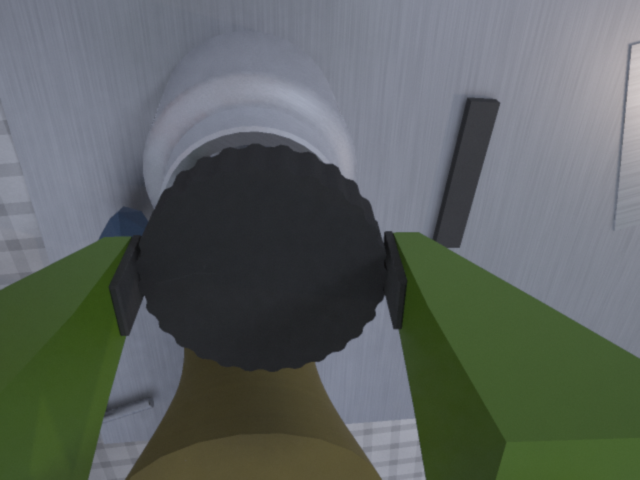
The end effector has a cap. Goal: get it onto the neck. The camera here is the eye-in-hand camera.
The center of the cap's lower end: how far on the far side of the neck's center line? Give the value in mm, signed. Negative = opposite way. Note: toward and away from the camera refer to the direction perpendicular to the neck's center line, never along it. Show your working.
Leading end at x=266, y=251, neck at x=254, y=215
Gap along the axis ≈ 22.5 mm
Pushed straight on, it lands at x=263, y=207
Its miss has a component of 7.9 px to the near side
Scale that way ≈ 3.01 px/mm
Offset = 7.9 / 3.01 = 2.6 mm
=> -2.6

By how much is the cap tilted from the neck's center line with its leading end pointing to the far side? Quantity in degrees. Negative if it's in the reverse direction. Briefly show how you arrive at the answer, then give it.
If it were straight, the cap would be seen about 35° from end-on
It's seen about 33° from end-on
Its back end leans 35 - 33 = 2° to the near side, so its leading end points to the far side
=> 2

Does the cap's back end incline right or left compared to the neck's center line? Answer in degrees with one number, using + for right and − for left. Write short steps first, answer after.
Leading end at x=266, y=251
10 mm back along its center line: x=264, y=274
If it were straight, that would be at x=267, y=275
The difference has a component of 3.2 px left
At about 4.26 px/mm, that's 3.2 / 4.26 = 0.8 mm
Its back end leans asin(0.8 / 10) = 5° that way, so its leading end points right
=> -5
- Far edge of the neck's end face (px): x=257, y=285
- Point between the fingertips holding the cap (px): x=265, y=255
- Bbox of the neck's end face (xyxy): [162, 131, 341, 284]
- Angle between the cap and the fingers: 0°
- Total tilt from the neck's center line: 5°
